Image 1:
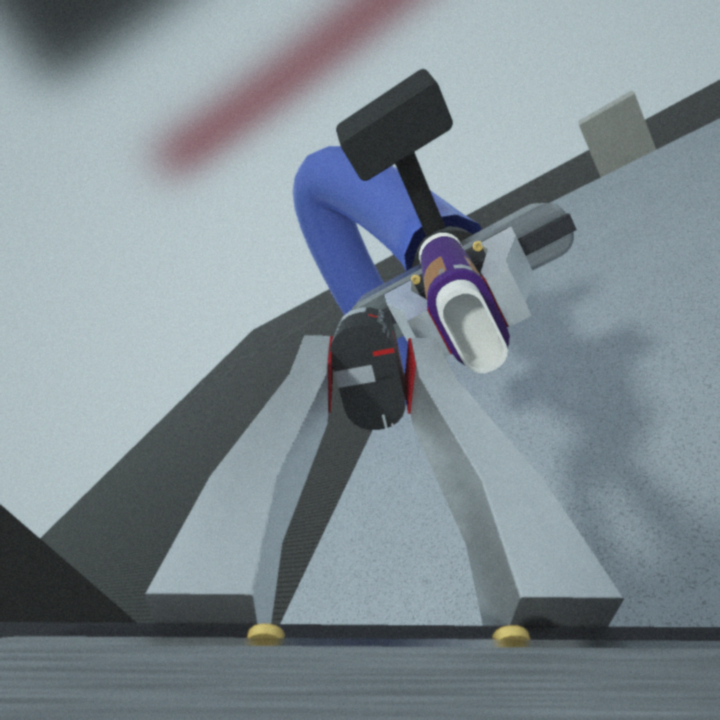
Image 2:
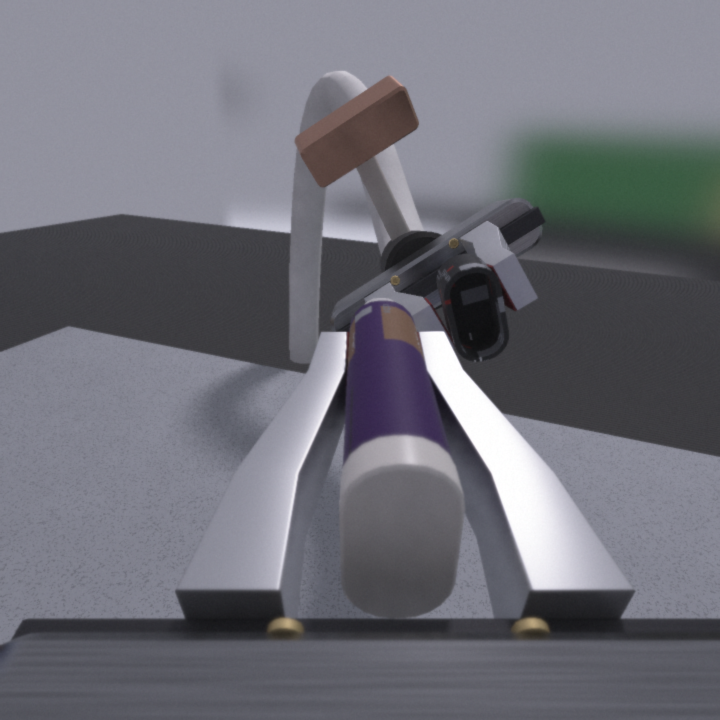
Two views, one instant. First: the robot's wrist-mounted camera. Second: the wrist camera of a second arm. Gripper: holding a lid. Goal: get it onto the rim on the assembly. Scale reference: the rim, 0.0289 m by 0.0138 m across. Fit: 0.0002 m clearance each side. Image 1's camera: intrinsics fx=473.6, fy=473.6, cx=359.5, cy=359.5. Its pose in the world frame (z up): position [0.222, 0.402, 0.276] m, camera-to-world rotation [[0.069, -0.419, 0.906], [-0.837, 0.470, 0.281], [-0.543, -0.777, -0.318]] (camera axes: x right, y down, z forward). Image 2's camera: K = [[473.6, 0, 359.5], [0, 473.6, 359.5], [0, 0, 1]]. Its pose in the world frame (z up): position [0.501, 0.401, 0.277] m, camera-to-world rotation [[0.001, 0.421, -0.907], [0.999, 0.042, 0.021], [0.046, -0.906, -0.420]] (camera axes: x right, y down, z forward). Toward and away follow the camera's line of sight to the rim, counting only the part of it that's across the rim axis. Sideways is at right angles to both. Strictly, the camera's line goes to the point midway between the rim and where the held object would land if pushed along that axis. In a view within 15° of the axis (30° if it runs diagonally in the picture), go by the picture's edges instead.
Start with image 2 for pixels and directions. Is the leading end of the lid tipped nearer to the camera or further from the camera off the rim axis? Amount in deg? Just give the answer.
0 degrees

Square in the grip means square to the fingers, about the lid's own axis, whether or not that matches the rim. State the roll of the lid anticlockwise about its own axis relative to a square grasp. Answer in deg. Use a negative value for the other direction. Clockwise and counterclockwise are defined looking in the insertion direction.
+15

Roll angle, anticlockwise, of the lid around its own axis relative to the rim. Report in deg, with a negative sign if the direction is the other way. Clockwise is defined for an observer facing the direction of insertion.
-17

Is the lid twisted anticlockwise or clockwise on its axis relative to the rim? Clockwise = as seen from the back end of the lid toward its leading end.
clockwise
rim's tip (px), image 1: (473, 332)
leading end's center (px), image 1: (371, 357)
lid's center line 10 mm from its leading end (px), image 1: (369, 370)
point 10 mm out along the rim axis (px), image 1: (478, 344)
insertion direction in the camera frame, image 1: [0.08, -0.40, 0.91]
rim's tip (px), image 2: (380, 340)
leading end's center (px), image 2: (477, 316)
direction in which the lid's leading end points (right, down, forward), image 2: [0.00, 0.44, -0.90]
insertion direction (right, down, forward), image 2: [0.00, 0.44, -0.90]
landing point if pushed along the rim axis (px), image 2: (478, 317)
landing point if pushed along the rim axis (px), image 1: (371, 355)
